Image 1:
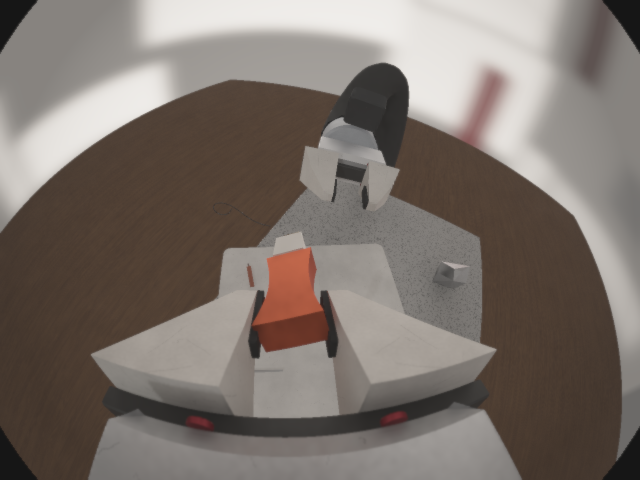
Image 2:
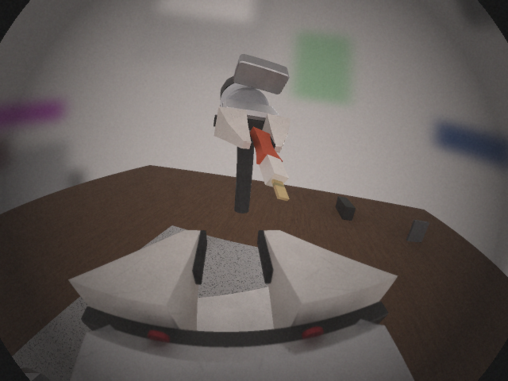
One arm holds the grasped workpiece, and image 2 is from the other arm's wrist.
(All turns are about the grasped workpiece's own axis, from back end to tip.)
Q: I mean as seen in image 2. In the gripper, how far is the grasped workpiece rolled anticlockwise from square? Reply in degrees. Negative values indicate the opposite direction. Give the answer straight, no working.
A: -16
